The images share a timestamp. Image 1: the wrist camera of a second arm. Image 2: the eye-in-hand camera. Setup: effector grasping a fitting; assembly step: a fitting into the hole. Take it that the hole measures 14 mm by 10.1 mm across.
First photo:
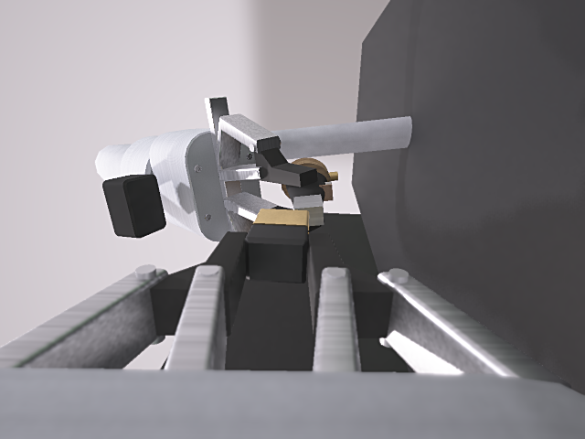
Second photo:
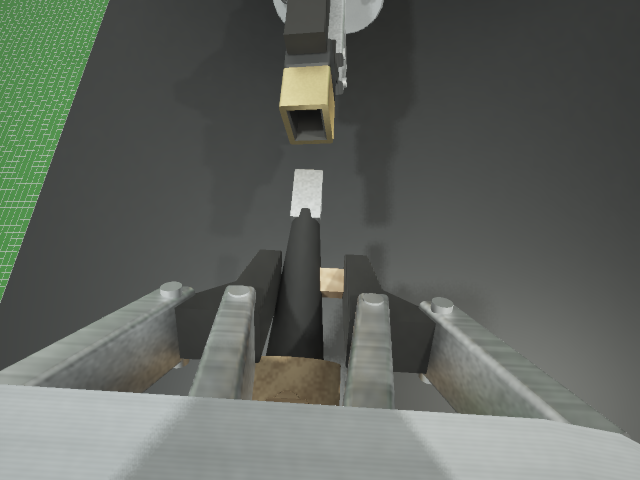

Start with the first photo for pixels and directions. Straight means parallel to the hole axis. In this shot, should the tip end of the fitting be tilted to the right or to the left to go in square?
It should be tilted to the left.

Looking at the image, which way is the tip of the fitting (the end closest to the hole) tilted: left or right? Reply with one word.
right

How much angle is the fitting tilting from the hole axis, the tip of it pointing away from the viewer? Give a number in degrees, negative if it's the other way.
-0.5

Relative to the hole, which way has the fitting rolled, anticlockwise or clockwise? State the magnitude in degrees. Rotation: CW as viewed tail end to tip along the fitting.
Clockwise, 7.2 degrees
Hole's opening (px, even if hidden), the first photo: (284, 228)
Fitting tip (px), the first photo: (309, 216)
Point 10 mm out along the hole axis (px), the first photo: (286, 219)
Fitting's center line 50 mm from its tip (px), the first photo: (306, 188)
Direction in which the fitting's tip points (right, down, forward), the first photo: [-0.02, 0.34, -0.94]
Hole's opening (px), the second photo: (307, 125)
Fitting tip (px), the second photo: (309, 180)
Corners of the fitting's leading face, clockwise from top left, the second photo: (295, 168), (322, 170), (321, 190), (297, 189)
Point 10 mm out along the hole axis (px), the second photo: (305, 150)
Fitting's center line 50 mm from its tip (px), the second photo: (297, 325)
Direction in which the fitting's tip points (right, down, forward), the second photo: [0.06, -0.91, 0.41]
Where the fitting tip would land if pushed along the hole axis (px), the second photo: (312, 143)
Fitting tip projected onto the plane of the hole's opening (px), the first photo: (308, 229)
